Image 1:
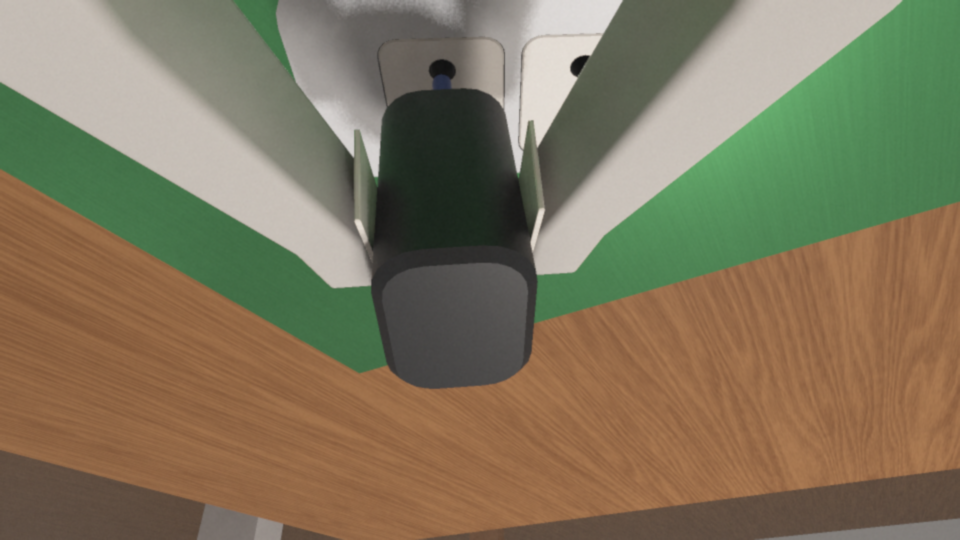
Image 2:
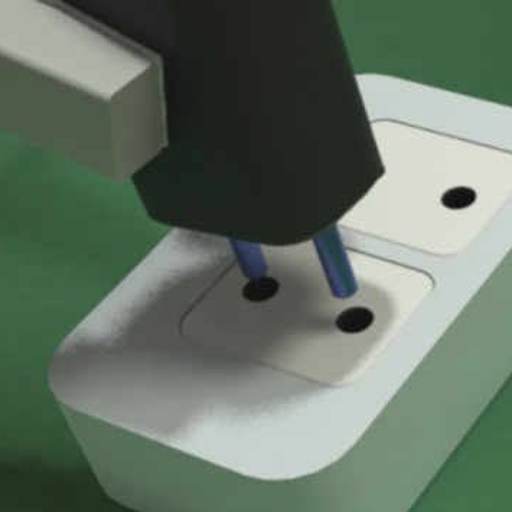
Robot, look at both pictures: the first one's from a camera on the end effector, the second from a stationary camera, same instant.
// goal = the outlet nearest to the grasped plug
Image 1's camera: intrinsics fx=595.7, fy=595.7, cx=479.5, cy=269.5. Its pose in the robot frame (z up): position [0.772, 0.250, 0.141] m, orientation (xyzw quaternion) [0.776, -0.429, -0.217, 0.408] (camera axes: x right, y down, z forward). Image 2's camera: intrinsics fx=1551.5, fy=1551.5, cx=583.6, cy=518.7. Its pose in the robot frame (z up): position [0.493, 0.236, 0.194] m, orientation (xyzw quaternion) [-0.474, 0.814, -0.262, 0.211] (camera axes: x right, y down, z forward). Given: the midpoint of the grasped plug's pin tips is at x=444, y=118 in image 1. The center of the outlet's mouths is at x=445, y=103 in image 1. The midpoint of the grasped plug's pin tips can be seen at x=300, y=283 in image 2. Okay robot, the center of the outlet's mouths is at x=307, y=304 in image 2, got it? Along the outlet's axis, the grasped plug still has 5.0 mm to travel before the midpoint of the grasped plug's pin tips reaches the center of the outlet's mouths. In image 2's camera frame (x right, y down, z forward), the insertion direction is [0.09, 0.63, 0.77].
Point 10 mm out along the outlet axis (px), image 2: x=292, y=258
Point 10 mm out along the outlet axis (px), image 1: x=444, y=131
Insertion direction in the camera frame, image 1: [-0.01, -0.82, 0.57]

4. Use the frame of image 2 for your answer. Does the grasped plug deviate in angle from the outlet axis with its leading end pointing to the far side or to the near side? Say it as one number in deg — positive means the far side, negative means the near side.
-9

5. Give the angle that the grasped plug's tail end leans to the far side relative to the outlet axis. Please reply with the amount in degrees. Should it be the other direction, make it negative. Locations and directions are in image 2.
9

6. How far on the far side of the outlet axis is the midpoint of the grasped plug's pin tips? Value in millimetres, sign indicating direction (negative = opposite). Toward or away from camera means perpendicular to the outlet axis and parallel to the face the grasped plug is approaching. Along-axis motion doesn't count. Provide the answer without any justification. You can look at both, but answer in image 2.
-0.4

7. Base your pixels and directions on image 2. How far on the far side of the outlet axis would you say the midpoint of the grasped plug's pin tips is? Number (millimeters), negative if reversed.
-0.4
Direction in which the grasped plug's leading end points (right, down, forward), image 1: [-0.08, -0.73, 0.68]
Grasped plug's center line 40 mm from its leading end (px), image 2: x=214, y=56
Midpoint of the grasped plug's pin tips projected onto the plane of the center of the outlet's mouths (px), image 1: x=444, y=104
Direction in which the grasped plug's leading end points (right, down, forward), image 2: [0.19, 0.71, 0.68]
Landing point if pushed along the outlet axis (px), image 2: x=307, y=305
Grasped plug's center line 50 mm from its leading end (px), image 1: x=453, y=269

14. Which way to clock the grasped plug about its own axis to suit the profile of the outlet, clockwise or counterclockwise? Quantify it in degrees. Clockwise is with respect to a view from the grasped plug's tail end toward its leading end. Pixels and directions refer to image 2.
Counterclockwise, 1 degree

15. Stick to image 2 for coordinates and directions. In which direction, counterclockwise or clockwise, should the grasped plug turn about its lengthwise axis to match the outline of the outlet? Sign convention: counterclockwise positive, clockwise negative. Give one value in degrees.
1
